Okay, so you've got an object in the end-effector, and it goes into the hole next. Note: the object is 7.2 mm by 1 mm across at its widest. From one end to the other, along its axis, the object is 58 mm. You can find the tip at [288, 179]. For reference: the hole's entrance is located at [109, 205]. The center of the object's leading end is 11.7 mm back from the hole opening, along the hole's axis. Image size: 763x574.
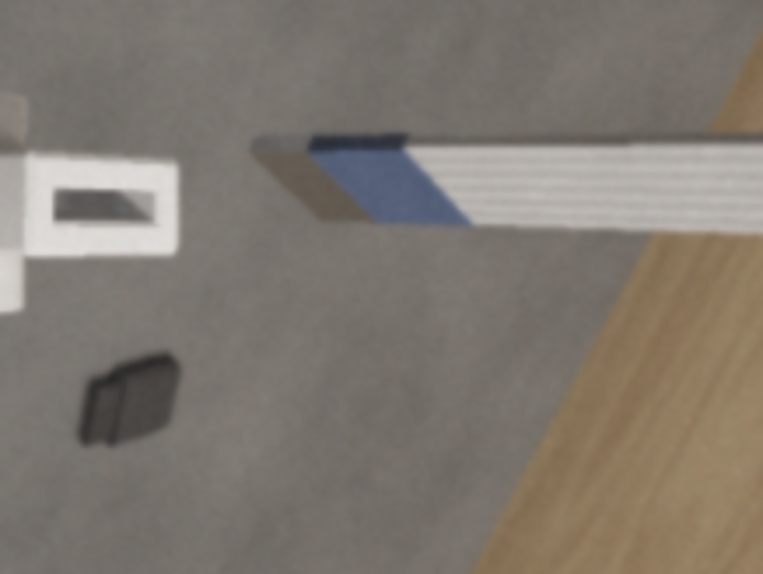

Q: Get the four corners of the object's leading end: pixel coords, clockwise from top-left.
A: [253, 135], [327, 206], [321, 221], [247, 151]

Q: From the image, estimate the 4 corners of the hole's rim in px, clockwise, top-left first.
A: [57, 186], [159, 190], [158, 222], [56, 221]

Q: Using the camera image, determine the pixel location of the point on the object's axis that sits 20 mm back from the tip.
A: [625, 183]

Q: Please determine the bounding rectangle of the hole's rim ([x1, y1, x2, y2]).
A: [56, 186, 159, 222]

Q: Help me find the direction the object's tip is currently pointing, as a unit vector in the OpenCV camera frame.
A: [-0.76, -0.06, 0.65]

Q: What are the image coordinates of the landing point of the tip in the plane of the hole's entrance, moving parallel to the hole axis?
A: [135, 178]

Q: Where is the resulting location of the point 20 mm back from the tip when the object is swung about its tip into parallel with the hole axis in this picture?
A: [629, 182]

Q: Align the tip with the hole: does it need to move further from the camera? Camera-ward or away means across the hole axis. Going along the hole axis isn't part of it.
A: No

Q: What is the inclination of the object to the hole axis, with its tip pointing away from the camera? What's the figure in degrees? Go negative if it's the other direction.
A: +1

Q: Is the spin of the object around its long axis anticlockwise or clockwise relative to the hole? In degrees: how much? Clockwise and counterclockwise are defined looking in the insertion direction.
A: Clockwise, 30°

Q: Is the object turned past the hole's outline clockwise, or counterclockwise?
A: clockwise
